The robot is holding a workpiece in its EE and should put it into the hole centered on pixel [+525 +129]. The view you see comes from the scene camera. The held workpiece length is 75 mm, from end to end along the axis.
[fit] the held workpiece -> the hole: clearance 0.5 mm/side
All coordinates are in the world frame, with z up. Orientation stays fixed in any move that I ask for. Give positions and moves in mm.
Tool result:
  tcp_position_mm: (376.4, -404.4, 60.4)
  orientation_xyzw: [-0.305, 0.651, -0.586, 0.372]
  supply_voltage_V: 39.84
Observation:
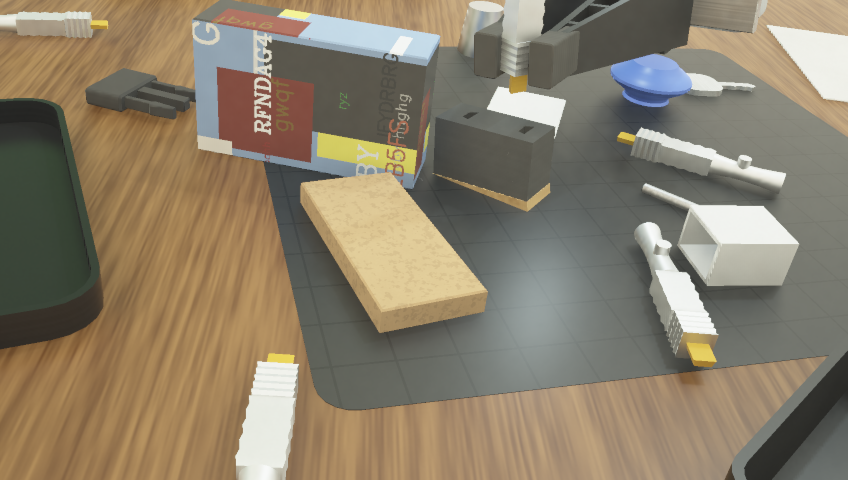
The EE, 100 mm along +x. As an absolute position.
(476.4, -404.4, 60.4)
